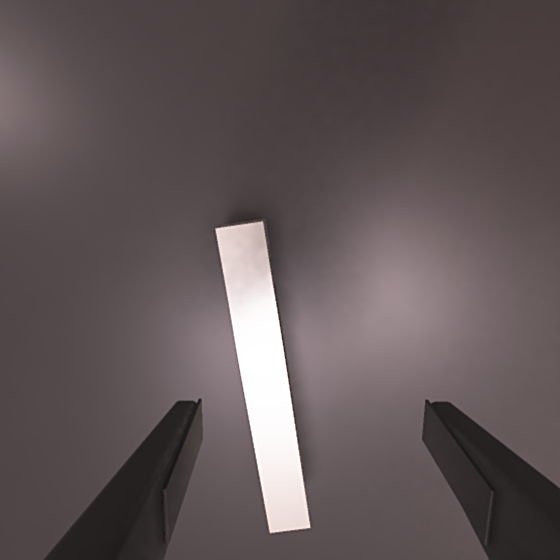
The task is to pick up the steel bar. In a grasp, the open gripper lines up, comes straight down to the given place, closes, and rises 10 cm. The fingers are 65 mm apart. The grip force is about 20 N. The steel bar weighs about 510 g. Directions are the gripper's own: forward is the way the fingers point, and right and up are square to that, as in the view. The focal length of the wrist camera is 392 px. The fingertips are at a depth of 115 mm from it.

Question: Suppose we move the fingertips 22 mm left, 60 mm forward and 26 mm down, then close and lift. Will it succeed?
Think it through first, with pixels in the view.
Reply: Open fingertips: (181, 398) and (322, 399)
Their height above the table: 9 mm
Way in: clear.
The fingers overlap it by 17 mm from their tips.
Width at the pads: 18 mm
Once gripped, the pads press on it head-on.
Weight: about 510 g
Center of mass: (267, 376), 13 mm horizontally from the middle of where it's gripped
The pads can hold that.
Answer: Yes

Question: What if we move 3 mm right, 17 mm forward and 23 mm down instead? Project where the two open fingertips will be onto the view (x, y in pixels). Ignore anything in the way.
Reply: (223, 452) and (409, 452)

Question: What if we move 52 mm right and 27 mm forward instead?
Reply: (360, 378) and (539, 379)

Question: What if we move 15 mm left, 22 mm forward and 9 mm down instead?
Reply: (172, 408) and (355, 408)
